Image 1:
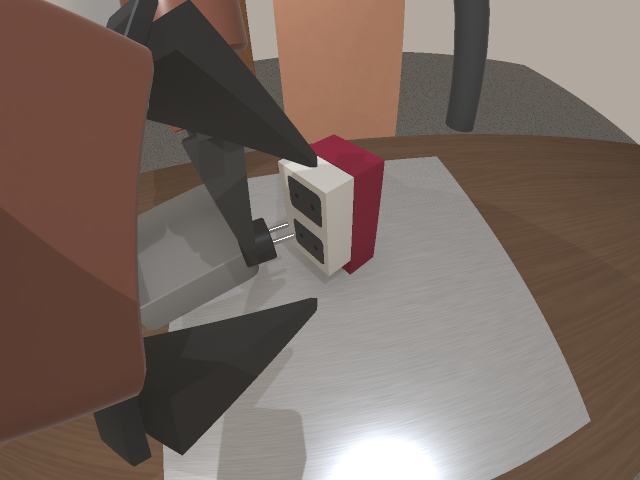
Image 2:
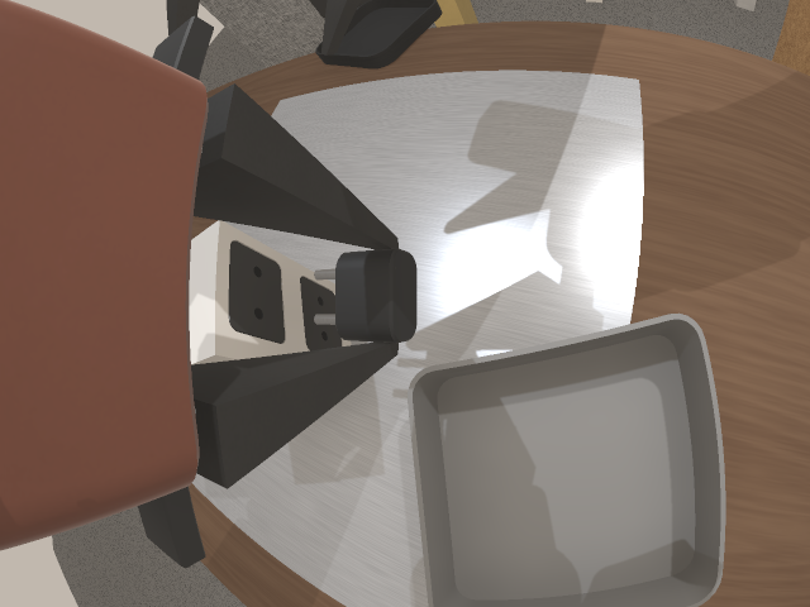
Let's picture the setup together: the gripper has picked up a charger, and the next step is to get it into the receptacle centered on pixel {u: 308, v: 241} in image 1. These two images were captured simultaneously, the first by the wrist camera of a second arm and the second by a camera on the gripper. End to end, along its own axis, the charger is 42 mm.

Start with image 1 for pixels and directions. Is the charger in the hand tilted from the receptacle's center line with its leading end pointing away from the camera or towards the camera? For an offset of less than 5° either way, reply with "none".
towards

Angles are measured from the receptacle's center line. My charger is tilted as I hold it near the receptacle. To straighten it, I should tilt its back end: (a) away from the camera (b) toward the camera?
b

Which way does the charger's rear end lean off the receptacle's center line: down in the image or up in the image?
up

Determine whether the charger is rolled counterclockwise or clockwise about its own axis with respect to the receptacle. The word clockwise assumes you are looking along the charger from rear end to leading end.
counterclockwise

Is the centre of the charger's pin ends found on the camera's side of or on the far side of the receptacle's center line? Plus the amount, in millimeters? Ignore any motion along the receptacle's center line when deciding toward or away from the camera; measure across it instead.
18.4 mm to the camera's side

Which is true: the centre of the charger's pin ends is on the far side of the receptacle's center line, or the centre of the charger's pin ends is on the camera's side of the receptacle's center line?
camera's side

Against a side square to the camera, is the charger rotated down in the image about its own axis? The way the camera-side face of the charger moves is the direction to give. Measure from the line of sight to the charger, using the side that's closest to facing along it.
yes

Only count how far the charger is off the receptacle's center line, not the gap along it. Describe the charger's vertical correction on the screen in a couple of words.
Move it down

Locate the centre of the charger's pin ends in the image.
[291, 229]

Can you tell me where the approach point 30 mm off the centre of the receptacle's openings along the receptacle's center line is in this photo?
[280, 260]

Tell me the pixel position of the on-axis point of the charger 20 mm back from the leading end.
[267, 237]

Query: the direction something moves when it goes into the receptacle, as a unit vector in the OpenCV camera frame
[0.76, -0.50, 0.42]

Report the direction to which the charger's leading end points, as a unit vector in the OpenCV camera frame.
[0.92, -0.33, 0.20]

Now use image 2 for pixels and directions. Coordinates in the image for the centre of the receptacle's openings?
[322, 318]

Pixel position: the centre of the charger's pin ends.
[316, 297]

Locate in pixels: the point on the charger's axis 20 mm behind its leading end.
[355, 296]

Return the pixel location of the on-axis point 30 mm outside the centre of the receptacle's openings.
[373, 299]

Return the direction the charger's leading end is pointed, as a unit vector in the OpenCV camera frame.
[-0.92, 0.00, 0.40]

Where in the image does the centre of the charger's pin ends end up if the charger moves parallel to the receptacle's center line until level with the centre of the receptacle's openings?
[291, 307]

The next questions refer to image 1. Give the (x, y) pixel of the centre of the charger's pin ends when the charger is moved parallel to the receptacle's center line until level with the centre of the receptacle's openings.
[305, 220]

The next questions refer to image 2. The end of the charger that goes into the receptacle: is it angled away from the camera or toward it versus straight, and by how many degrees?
Away from the camera, 7°
